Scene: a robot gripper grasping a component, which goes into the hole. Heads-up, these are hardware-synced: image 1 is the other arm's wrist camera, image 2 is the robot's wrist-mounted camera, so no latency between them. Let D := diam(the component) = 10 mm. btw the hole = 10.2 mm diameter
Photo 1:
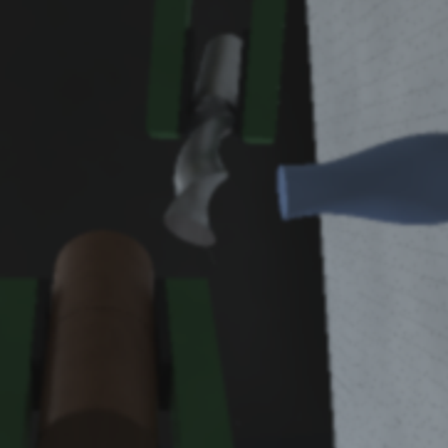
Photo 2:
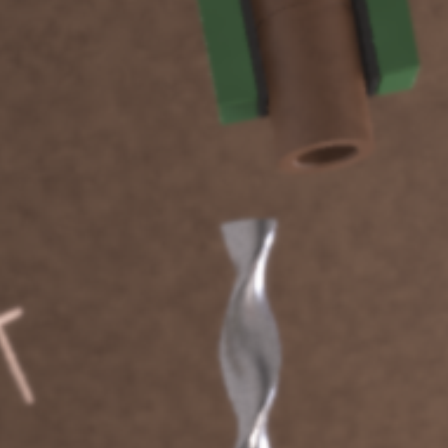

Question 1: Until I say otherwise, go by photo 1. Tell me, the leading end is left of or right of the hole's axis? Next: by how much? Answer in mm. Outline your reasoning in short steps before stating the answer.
Leading end at [189, 230], hole at [104, 272]
Gap along the axis ≈ 9.5 mm
Pushed straight in, it lands at [192, 259]
Its miss has a component of 88.7 px right
Scale that way ≈ 5.96 px/mm
Offset = 88.7 / 5.96 = 14.9 mm
So: right, 14.9 mm
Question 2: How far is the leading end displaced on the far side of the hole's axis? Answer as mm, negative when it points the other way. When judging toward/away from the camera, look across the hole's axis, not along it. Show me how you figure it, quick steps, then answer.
Photo 1: leading end at [189, 230], hole at [104, 272]
Photo 2: leading end at [248, 223], hole at [326, 157]
Let g be the gap along the axis, d the offset away from photo 1's camera, and s the offset to the right in photo 1
s ≈ 14.9 mm
In photo 1 it looks 8.0 mm out along the axis: 0.54 g - 0.84 d + 0.07 s = 8.0
In photo 2 it looks 7.8 mm out along the axis: 0.96 g + 0.28 d - 0.04 s = 7.8
Solving: g = 9.4 mm, d = -2.2 mm
So: -2.2
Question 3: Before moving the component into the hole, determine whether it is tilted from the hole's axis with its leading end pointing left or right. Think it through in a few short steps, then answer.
Leading end at [189, 230]
50 mm back along its center line: [214, 111]
If it were straight, that would be at [178, 111]
The difference has a component of 35.4 px right
At about 4.69 px/mm, that's 35.4 / 4.69 = 7.5 mm
Its back end leans asin(7.5 / 50) = 9° that way, so its leading end points left
So: left
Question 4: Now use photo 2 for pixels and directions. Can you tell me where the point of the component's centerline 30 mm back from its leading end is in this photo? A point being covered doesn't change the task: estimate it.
[251, 405]
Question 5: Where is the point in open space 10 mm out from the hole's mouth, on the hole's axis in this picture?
[336, 216]
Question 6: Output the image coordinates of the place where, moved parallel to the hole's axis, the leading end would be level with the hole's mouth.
[238, 166]
